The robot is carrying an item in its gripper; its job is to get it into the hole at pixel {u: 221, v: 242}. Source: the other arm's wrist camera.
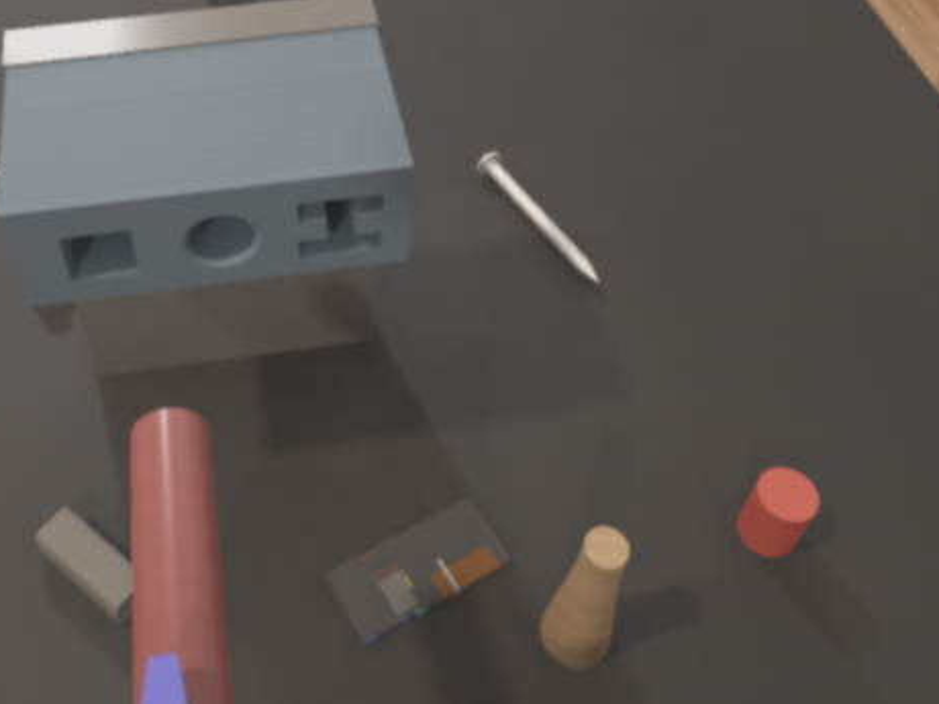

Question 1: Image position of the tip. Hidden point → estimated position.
(170, 434)

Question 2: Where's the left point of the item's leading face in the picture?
(130, 439)

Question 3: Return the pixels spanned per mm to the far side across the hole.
2.4

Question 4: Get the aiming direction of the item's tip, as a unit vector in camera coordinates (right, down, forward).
[-0.13, -0.59, 0.79]

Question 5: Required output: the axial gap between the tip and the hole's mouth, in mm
56.7 mm

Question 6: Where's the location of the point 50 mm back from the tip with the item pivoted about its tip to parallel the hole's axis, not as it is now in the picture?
(182, 653)

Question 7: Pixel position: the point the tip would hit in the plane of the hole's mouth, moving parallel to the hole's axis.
(159, 246)

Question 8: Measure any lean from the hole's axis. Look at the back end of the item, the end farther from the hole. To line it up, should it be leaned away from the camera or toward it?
Away
